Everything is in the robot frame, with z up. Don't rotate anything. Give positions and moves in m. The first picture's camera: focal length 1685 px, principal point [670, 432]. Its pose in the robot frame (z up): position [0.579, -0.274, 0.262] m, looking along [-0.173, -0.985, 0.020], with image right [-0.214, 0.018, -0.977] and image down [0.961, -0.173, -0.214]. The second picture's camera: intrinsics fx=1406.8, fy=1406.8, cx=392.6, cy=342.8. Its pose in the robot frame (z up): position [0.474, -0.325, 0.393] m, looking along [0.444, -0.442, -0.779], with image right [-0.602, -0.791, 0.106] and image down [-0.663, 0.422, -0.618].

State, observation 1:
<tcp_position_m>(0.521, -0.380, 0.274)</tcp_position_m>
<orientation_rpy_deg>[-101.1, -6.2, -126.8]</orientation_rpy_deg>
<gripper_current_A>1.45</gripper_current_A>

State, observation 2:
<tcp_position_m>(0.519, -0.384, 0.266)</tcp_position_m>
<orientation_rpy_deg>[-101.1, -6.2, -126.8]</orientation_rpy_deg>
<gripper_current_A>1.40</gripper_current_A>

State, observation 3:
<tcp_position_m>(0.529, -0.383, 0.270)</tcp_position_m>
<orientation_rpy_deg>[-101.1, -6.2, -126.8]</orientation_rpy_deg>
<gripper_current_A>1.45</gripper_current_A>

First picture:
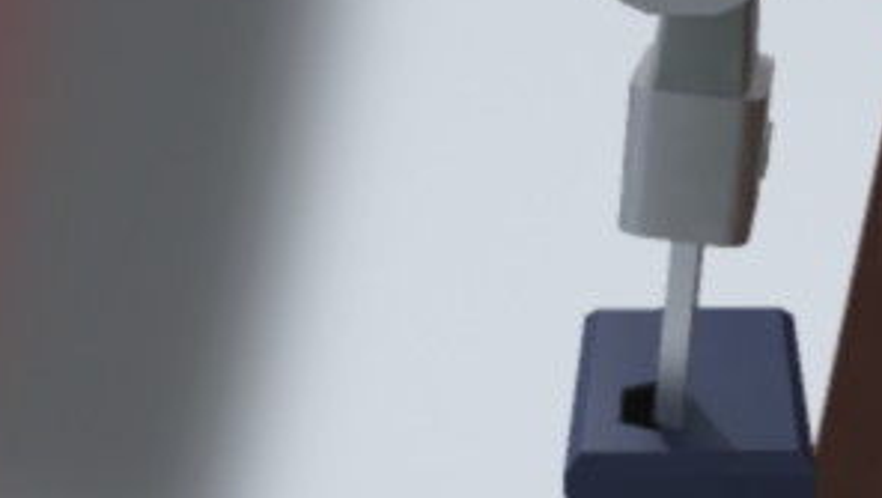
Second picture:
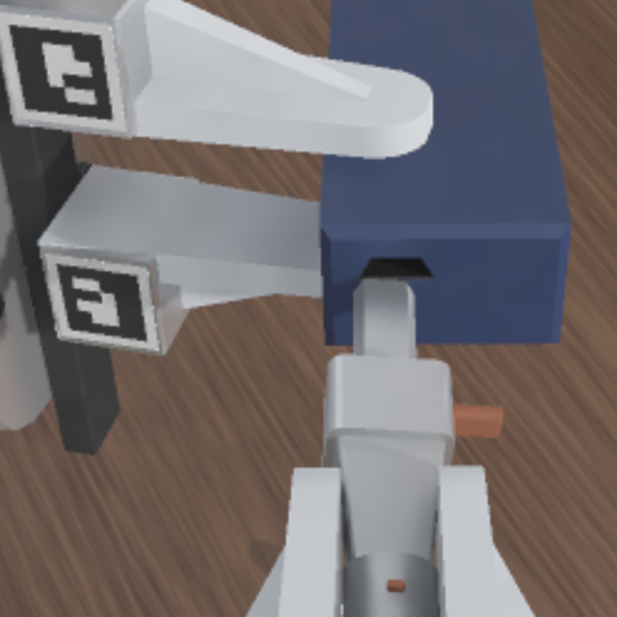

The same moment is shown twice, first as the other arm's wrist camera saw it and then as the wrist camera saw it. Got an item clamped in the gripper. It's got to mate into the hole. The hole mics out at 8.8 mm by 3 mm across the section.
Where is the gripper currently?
(0.529, -0.383, 0.270)
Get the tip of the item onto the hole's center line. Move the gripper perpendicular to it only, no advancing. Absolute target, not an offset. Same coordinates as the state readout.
(0.529, -0.384, 0.272)
